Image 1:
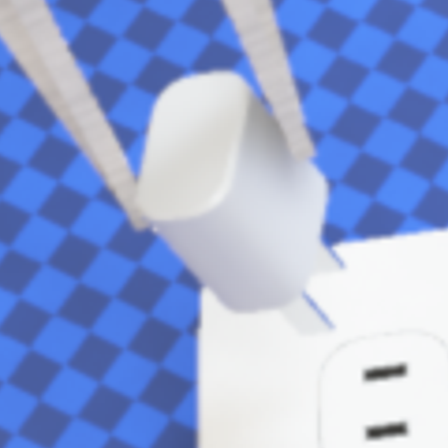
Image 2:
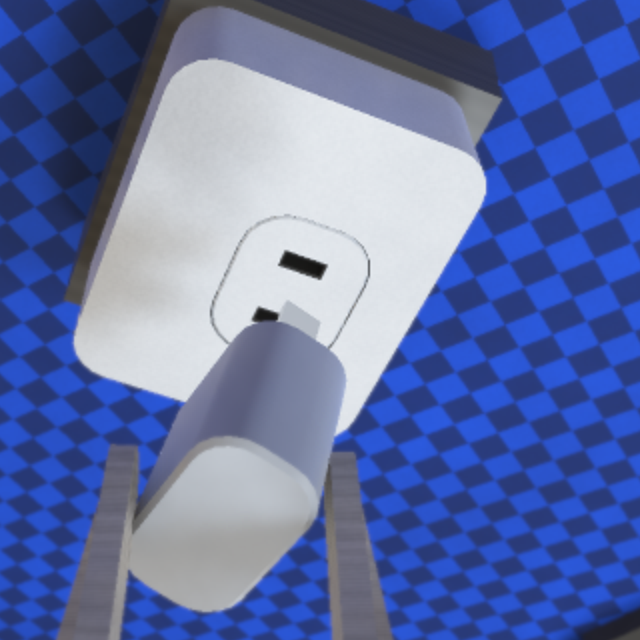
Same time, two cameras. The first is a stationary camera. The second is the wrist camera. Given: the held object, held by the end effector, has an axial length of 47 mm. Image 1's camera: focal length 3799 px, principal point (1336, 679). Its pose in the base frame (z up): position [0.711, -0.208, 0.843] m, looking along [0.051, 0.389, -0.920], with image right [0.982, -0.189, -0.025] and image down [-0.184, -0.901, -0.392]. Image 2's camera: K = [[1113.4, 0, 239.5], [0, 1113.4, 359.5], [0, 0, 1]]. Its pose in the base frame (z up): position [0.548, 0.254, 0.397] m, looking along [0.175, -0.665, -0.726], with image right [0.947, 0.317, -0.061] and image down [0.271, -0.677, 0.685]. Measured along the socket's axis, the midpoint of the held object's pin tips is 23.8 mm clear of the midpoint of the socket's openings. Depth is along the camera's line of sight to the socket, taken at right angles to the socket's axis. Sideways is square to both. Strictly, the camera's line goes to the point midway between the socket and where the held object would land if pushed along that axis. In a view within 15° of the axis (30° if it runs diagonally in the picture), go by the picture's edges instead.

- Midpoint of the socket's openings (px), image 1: (385, 401)
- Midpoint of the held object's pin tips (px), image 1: (324, 301)
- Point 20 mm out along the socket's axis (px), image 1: (356, 336)
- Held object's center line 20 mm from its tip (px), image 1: (269, 236)
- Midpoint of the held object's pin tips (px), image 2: (280, 340)
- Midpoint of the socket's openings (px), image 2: (289, 293)
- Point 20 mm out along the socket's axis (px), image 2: (291, 360)
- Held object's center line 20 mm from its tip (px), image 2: (256, 411)
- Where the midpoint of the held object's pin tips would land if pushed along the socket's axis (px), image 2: (278, 261)
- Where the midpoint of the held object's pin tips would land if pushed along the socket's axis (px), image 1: (361, 379)
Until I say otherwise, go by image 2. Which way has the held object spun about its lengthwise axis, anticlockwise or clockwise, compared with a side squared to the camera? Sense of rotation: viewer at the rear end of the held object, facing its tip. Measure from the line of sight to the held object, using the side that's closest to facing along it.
Clockwise
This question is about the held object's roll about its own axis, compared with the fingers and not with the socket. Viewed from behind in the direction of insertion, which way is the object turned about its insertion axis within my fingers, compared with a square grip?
Clockwise
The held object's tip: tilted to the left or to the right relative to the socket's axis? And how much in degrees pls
10° right
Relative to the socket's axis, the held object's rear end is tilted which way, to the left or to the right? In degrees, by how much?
10° left
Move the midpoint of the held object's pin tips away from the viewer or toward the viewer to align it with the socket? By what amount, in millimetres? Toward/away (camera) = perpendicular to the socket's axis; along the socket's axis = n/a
6.8 mm away
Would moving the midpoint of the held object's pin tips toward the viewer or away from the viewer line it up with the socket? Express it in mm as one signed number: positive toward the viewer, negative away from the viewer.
-6.8
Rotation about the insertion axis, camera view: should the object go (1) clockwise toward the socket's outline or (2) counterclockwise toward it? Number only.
2
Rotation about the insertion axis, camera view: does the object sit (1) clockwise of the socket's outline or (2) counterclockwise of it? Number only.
1
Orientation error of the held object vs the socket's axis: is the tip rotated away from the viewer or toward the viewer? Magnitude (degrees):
5° away
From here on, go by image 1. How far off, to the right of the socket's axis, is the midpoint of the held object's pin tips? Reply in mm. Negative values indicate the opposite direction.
-2.3
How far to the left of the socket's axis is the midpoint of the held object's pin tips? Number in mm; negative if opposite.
2.3
